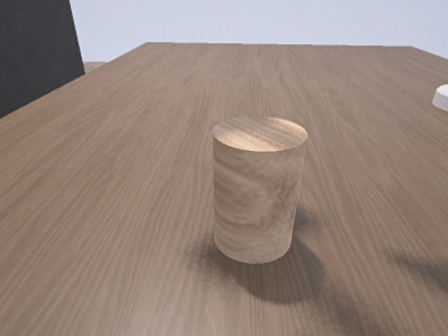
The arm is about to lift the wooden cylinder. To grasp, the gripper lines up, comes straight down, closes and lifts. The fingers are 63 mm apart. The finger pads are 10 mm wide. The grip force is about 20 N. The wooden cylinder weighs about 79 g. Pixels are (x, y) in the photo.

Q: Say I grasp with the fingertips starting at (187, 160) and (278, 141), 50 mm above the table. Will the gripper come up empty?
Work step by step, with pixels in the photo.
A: Way in: clear.
The fingers overlap it by 20 mm from their tips.
They meet a corner or a slope.
That's too steep for friction to hold.
Answer: Yes
